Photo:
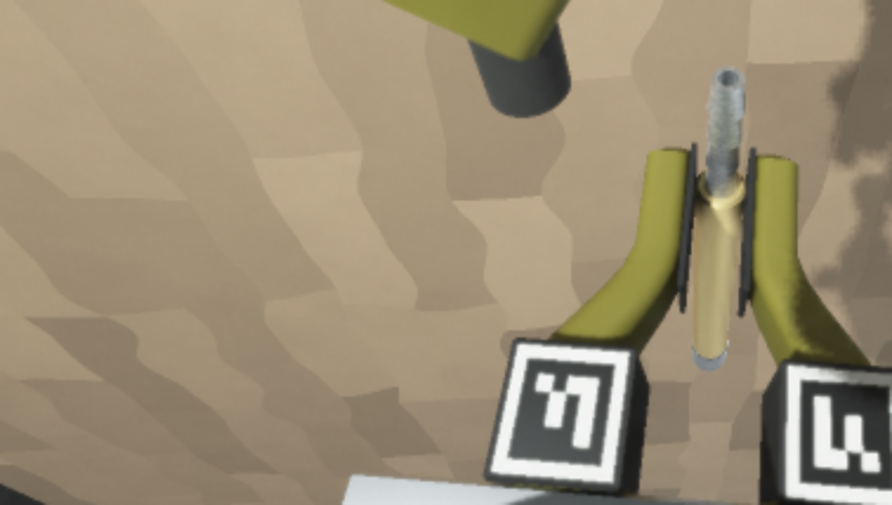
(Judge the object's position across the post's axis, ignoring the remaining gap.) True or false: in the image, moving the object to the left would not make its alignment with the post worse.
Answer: False
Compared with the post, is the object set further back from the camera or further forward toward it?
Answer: Further forward
